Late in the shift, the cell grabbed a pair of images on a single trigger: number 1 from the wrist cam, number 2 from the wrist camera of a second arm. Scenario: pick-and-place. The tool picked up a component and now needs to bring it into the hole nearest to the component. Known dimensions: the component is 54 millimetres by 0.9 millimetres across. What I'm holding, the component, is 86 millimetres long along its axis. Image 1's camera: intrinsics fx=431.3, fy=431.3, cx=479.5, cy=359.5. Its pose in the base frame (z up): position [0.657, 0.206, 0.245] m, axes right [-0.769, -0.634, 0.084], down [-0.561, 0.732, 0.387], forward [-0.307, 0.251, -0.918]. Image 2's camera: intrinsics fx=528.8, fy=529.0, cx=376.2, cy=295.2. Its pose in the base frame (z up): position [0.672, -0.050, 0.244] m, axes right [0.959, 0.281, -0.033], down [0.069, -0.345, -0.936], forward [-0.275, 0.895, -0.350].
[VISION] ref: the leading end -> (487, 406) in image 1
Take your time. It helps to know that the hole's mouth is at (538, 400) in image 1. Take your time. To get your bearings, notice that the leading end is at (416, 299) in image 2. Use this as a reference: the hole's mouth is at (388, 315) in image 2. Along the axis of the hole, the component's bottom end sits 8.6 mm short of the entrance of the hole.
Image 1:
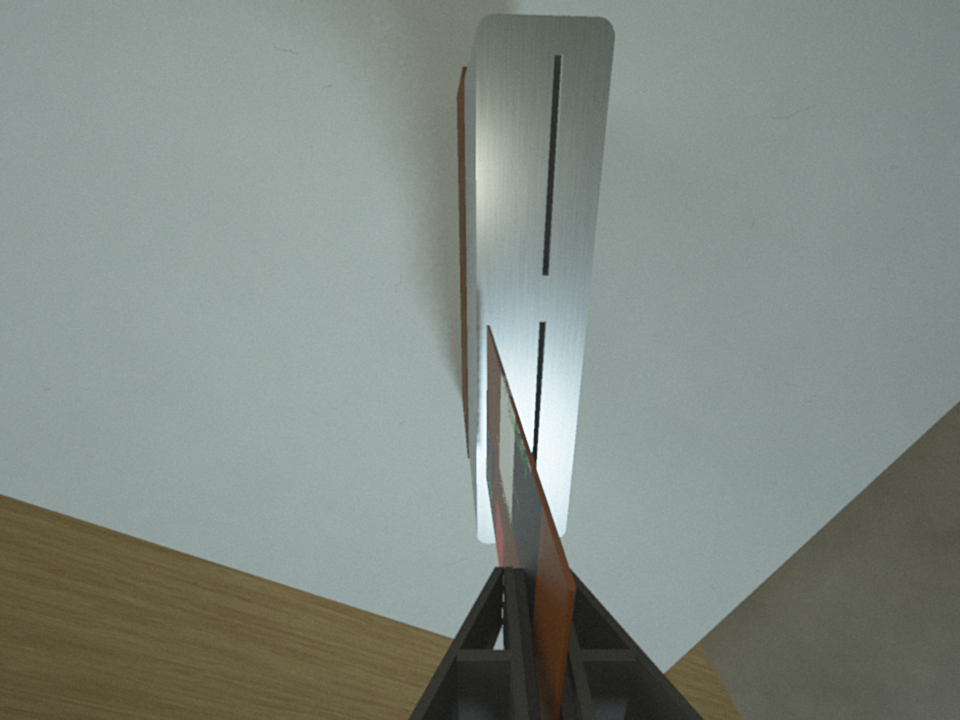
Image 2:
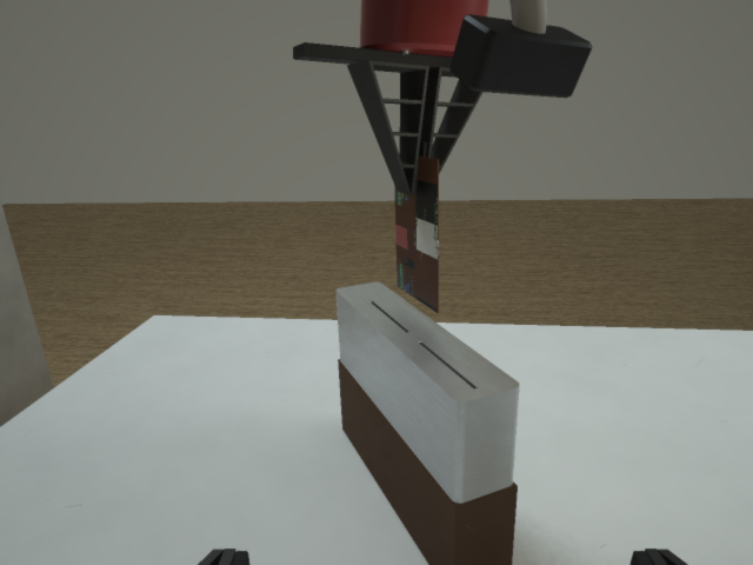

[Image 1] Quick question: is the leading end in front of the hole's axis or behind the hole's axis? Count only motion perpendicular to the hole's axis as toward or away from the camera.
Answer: In front
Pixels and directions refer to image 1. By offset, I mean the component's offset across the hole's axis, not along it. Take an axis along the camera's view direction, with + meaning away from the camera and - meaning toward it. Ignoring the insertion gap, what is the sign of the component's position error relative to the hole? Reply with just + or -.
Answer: -
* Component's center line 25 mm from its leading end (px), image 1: (497, 454)
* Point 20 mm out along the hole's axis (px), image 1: (552, 432)
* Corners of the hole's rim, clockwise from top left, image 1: (539, 323), (545, 323), (536, 466), (531, 466)
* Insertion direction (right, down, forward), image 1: [-0.08, -0.39, 0.92]
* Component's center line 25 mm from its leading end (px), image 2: (415, 260)
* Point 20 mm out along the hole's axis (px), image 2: (387, 284)
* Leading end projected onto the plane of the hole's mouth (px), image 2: (416, 312)
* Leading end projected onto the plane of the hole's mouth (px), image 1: (484, 394)
